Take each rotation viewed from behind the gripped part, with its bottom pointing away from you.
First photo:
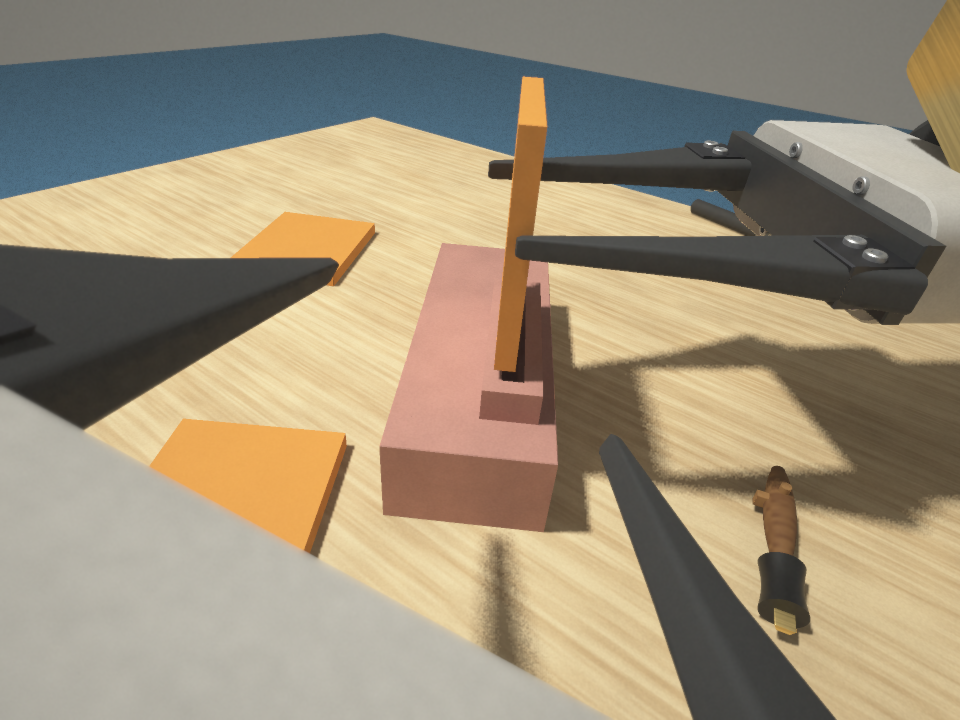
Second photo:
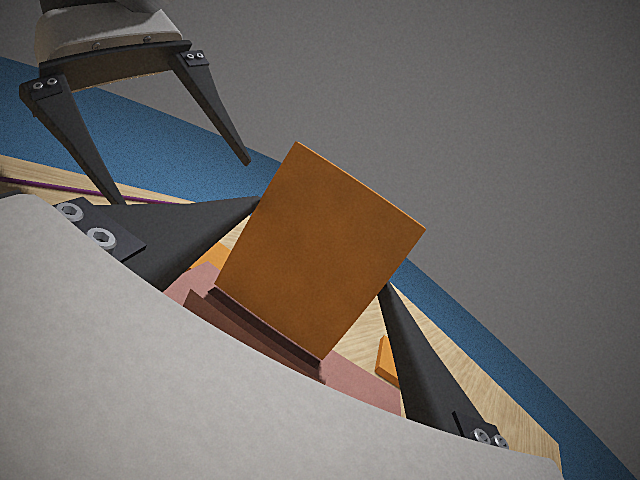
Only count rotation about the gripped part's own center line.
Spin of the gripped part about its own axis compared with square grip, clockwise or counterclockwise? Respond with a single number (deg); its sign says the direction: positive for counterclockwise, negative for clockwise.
-10
